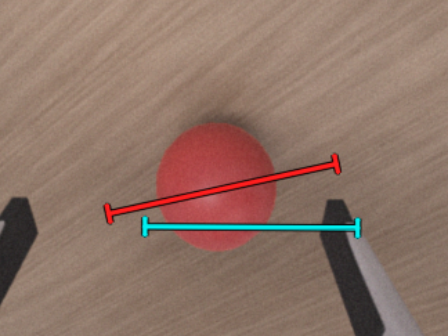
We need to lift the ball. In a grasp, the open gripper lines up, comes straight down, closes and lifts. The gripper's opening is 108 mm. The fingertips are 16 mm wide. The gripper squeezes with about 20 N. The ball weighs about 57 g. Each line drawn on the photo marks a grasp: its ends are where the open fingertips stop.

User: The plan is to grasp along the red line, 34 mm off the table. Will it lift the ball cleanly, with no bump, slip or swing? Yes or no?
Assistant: Yes
